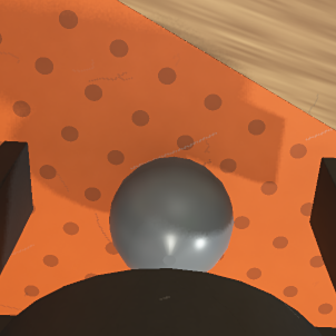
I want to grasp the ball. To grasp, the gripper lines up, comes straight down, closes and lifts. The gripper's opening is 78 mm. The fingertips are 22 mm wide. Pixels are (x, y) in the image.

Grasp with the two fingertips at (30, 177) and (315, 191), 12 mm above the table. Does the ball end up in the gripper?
Yes.
